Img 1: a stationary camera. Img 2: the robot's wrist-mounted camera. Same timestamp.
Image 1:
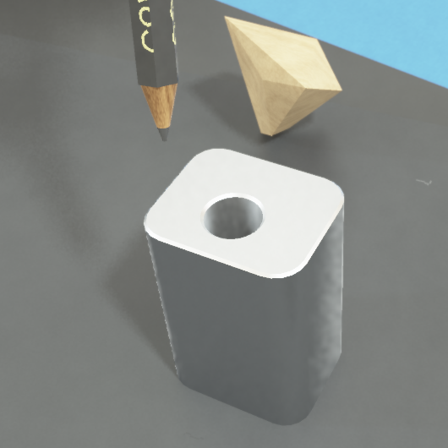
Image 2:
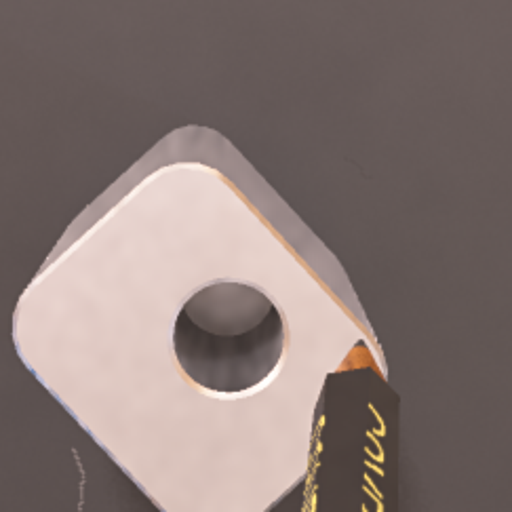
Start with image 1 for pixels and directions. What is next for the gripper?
Swing the grasped pencil's rear end 3.4 degrees left and 17.0 degrees towards the camera, pivoting on its leading end. Shift the grasped pencil 13.1 mm right and 9.7 mm away from the camera. Then push it straight in.
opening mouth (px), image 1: (232,215)
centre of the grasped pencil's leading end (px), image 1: (164,140)
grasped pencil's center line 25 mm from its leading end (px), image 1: (153,24)
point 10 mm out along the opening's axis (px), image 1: (229,186)
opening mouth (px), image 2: (228,338)
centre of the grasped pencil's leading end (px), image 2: (360,343)
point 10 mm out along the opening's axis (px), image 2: (229,354)
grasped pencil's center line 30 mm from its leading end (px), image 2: (350,493)
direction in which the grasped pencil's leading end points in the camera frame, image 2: [0.08, -0.29, 0.95]
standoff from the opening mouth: 34.8 mm
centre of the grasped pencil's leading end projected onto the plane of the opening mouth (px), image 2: (337,287)
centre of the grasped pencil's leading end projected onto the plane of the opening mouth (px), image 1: (184,250)
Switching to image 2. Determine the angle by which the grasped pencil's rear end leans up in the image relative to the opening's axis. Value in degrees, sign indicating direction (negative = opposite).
-15.8
